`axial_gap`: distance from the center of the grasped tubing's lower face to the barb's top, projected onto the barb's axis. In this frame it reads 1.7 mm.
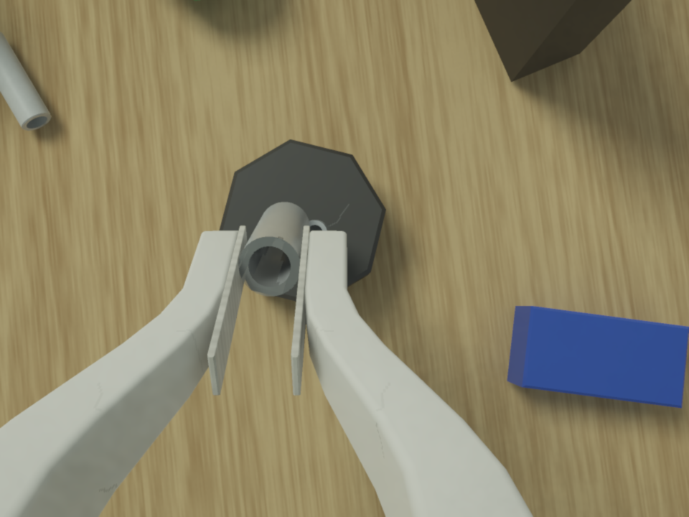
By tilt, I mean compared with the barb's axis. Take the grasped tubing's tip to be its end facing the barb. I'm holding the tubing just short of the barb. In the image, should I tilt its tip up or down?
Down
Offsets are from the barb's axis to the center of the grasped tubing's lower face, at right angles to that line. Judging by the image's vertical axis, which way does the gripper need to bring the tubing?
Down
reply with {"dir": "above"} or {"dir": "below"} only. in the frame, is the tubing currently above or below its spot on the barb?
{"dir": "above"}
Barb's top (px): x=314, y=232
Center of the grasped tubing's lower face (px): x=285, y=226
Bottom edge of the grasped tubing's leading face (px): x=285, y=250
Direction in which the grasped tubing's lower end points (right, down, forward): [0.00, -0.26, 0.96]
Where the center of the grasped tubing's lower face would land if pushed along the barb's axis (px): x=285, y=227
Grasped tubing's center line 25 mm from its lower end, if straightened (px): x=274, y=207
